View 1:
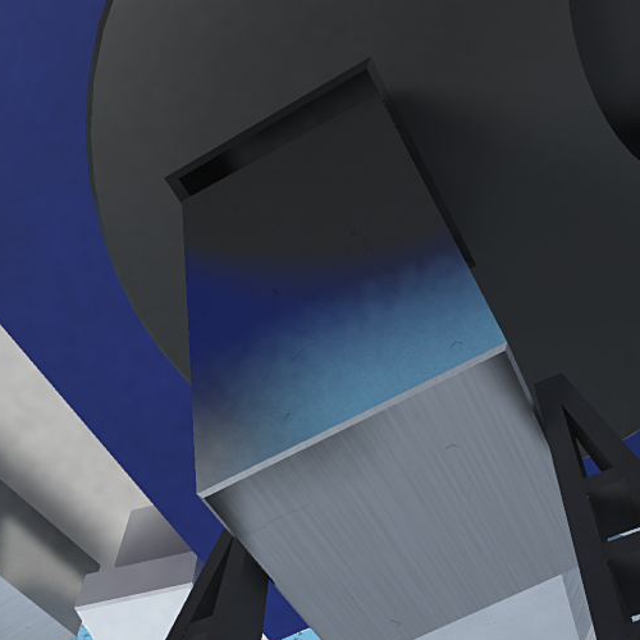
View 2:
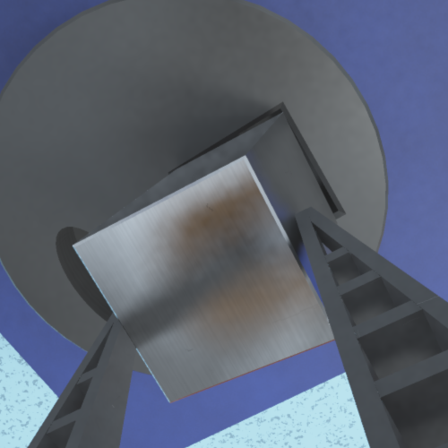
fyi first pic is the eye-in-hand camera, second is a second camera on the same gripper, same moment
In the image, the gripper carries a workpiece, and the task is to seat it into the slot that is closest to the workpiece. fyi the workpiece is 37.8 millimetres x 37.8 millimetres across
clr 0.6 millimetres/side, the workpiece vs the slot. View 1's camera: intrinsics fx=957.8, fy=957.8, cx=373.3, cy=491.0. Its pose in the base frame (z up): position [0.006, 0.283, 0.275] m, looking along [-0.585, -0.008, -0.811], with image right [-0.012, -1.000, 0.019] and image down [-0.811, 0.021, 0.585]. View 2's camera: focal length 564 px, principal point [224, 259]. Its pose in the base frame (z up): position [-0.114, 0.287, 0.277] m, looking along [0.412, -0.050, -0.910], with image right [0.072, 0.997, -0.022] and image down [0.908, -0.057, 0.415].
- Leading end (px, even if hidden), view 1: [328, 237]
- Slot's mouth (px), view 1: [325, 223]
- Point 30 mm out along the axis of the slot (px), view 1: [320, 290]
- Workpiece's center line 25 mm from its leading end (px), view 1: [348, 306]
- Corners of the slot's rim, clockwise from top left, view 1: [177, 181], [366, 70], [464, 262], [289, 351]
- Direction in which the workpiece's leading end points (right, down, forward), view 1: [-0.17, -0.64, 0.74]
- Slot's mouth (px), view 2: [258, 193]
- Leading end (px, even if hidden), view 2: [256, 195]
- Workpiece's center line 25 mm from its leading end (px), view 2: [245, 216]
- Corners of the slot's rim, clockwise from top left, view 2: [174, 174], [280, 109], [339, 212], [237, 268]
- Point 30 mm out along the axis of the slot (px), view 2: [261, 227]
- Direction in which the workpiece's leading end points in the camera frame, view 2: [0.18, -0.34, 0.92]
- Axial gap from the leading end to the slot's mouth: 0.46 cm
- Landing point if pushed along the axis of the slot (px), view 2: [255, 190]
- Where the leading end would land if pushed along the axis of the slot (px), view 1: [328, 228]
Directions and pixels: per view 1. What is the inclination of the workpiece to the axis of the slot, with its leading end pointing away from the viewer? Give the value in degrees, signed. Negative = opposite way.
-4.3
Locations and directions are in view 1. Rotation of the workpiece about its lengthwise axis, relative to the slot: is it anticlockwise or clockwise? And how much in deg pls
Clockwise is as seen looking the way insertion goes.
2.7° clockwise
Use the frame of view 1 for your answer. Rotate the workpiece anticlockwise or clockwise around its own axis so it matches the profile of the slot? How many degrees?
2.7° anticlockwise
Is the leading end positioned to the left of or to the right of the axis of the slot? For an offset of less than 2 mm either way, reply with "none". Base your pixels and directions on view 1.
none
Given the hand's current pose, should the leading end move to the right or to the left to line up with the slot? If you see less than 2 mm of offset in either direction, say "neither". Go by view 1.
neither
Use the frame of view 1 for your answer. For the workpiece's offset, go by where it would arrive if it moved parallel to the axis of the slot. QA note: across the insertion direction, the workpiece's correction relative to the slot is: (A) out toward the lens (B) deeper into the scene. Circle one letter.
A
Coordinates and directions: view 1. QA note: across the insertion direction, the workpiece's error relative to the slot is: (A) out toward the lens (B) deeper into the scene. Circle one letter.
B
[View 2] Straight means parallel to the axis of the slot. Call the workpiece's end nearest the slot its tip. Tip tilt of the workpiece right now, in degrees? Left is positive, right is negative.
-8.4°
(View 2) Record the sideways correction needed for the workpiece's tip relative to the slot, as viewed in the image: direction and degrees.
Left, 8.4°
